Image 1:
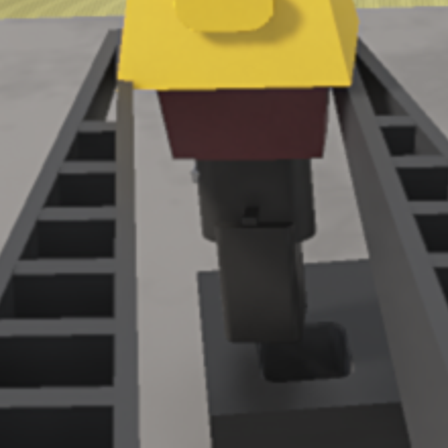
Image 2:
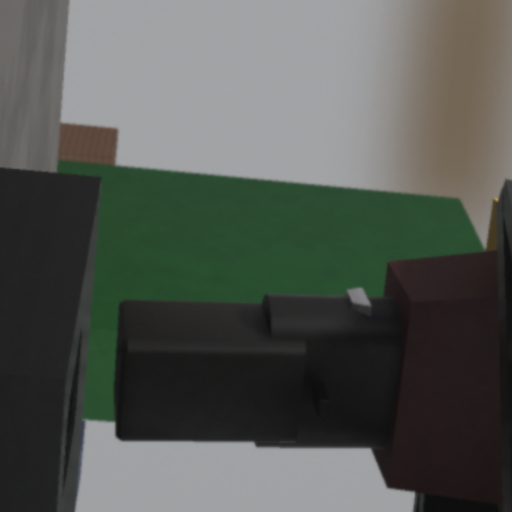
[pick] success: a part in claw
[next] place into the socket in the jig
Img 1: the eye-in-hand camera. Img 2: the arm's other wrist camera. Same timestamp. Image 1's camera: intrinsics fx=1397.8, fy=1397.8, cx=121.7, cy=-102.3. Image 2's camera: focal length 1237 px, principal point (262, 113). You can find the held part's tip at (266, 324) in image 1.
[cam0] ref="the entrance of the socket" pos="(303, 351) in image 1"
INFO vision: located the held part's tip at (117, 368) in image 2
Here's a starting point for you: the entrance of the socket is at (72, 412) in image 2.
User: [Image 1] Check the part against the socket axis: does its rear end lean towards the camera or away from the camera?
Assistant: Away
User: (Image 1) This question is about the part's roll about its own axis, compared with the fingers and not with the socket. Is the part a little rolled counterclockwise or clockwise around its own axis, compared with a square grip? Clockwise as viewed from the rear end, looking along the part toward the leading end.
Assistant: Clockwise
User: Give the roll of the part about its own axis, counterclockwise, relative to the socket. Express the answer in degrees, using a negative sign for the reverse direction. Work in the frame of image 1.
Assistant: -11
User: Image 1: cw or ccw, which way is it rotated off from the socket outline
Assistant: cw
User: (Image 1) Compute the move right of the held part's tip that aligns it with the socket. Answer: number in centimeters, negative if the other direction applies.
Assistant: +0.46
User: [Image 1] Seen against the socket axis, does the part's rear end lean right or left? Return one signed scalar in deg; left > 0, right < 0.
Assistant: +1
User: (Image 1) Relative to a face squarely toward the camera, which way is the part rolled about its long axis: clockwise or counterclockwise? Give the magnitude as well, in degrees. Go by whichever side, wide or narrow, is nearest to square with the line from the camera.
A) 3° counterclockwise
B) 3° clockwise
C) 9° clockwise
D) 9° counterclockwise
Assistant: C
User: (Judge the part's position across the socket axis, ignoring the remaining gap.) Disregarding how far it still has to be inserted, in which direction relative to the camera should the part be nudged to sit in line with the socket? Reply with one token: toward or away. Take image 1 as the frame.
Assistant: toward
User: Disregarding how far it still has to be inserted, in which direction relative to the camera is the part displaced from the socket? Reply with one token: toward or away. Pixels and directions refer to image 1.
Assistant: away
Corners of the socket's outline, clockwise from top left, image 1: (256, 328), (340, 322), (353, 375), (264, 382)
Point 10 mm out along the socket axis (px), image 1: (299, 286)
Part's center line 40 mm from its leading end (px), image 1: (242, 37)
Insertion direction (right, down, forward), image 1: [0.09, 0.95, 0.30]
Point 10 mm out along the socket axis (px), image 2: (180, 420)
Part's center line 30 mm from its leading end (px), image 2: (432, 373)
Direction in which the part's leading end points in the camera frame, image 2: [-0.99, -0.05, -0.15]
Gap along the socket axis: 0.38 cm
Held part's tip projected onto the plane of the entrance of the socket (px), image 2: (76, 365)
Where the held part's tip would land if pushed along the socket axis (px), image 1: (268, 348)
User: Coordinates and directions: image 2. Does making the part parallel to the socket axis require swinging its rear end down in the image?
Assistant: Yes
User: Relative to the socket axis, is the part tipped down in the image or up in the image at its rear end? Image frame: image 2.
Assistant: Up
